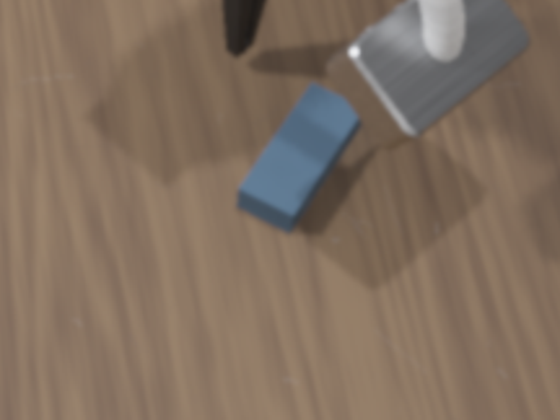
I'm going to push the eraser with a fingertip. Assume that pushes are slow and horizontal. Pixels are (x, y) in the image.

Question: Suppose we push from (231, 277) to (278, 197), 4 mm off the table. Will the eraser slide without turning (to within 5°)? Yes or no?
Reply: Yes

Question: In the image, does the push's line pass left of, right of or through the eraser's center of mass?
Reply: Through it

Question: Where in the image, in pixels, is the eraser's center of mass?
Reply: (301, 157)

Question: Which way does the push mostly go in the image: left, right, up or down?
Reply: up
